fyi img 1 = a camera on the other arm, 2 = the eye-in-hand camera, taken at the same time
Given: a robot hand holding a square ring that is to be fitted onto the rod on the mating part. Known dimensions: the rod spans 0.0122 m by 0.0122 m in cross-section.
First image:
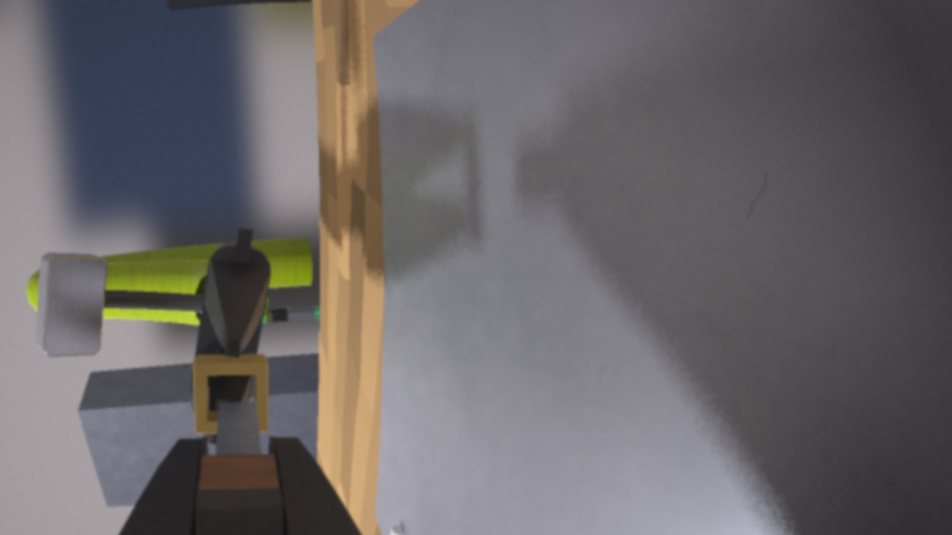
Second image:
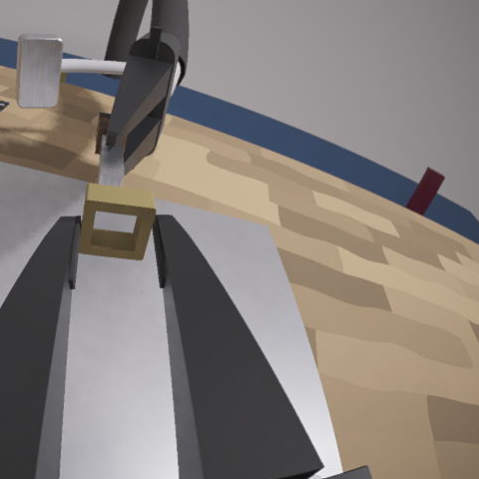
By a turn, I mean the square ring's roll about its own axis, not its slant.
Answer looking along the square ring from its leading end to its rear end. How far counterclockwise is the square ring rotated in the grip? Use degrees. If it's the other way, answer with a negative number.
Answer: 10
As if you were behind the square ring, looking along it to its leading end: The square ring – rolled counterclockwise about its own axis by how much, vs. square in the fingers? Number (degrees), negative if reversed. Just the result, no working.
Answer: -10
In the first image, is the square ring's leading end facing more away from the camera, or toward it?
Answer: Toward
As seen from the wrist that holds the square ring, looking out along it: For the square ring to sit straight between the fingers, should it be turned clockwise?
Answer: No
